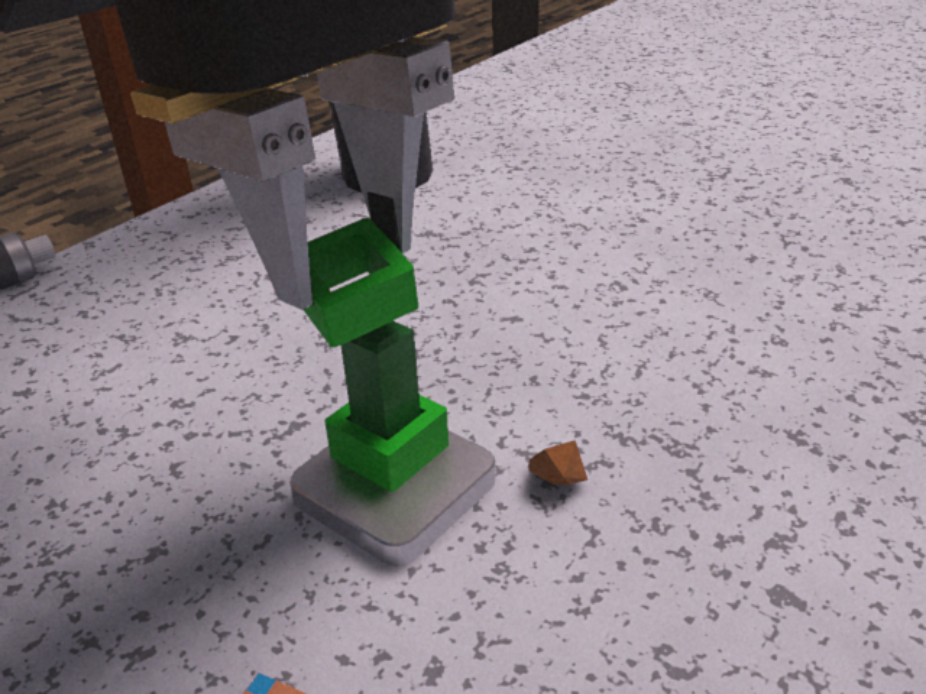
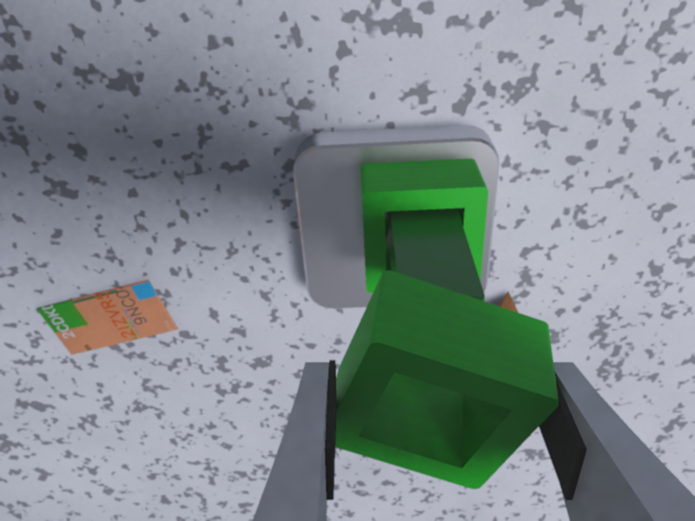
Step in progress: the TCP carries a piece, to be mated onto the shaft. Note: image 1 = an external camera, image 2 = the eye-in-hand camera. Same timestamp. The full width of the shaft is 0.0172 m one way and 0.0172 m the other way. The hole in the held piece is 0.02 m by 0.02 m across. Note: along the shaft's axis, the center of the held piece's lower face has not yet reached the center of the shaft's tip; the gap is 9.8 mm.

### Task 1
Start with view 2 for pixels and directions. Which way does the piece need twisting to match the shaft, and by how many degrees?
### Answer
Counterclockwise, 20°

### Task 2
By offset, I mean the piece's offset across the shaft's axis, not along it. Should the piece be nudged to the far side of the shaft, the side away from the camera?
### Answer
Yes

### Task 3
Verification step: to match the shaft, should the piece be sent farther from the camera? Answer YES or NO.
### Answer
YES

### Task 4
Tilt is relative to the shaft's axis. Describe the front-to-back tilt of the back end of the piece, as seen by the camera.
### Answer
Leaning away from the camera

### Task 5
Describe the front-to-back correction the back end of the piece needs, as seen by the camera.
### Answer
Leaning toward the camera

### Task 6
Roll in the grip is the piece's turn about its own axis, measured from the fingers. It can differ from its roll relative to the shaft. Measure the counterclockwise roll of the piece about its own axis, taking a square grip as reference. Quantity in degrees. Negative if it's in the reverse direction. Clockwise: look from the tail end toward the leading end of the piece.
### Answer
-17

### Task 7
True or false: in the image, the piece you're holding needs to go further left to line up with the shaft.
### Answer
False

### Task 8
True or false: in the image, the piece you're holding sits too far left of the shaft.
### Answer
True

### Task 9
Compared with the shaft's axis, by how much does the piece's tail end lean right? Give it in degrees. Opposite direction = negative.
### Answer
-10

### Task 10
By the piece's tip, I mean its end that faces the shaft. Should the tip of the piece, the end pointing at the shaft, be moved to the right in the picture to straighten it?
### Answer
No

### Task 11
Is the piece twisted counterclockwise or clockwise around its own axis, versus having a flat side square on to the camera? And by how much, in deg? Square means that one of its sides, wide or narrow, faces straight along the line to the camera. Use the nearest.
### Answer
Clockwise, 19 degrees
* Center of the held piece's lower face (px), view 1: [354, 300]
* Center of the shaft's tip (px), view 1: [376, 328]
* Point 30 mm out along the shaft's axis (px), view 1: [366, 245]
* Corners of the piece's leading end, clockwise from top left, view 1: [290, 293], [374, 256], [421, 308], [332, 350]
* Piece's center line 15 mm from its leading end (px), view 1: [347, 265]
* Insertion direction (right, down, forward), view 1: [0.05, 0.81, 0.58]
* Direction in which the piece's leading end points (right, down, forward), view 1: [0.08, 0.69, 0.72]
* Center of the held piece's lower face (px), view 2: [435, 349]
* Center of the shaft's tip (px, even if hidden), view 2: [442, 335]
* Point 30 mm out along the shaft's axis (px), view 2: [466, 455]
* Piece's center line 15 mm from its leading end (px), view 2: [431, 414]
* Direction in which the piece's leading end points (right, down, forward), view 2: [0.16, -0.64, 0.75]
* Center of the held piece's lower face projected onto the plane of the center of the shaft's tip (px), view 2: [429, 316]
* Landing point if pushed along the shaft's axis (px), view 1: [357, 326]

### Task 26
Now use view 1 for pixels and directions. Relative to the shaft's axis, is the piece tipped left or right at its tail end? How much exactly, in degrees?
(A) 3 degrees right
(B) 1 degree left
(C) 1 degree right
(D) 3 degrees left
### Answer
D
